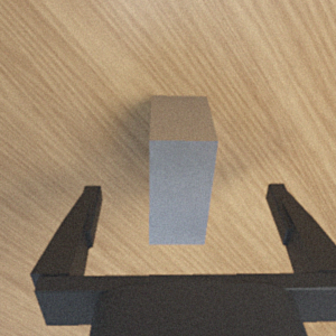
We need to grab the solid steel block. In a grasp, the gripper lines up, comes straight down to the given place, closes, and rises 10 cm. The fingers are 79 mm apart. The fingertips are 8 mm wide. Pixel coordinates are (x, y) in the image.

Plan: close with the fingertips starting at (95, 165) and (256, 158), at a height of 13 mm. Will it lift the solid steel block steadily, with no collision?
Yes
